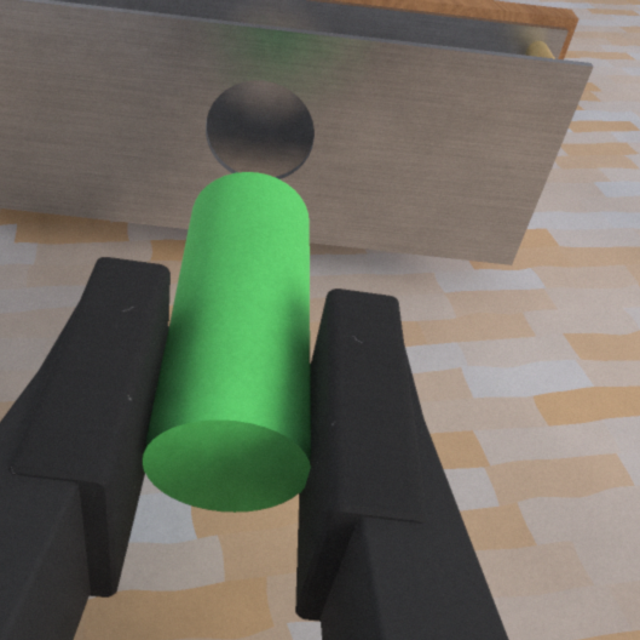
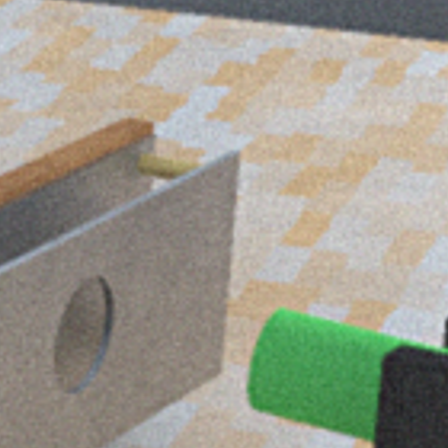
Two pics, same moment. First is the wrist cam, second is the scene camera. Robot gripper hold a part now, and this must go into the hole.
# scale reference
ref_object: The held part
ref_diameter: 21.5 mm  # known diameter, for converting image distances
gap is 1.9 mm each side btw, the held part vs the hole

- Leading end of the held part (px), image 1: [250, 222]
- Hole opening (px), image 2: [84, 335]

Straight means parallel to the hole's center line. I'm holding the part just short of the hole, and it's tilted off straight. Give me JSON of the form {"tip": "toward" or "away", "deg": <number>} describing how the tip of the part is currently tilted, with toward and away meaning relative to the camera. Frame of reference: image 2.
{"tip": "toward", "deg": 3}

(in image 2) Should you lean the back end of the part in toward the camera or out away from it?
toward
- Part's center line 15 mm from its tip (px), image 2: [339, 377]
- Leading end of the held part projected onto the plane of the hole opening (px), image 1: [267, 119]
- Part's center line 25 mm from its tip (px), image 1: [241, 319]

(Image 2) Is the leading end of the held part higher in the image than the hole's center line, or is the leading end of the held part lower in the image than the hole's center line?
Higher
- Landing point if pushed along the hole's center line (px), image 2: [89, 316]
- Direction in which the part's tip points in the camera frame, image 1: [0.03, -0.71, 0.71]
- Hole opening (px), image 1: [259, 134]
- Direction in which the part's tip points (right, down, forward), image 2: [-0.83, -0.25, 0.50]
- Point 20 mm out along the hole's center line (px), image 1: [251, 179]
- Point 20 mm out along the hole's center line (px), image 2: [170, 356]
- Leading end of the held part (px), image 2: [269, 359]

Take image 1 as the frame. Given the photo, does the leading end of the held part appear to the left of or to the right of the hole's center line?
Right

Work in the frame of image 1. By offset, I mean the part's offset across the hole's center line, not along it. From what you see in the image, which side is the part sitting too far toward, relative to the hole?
The right
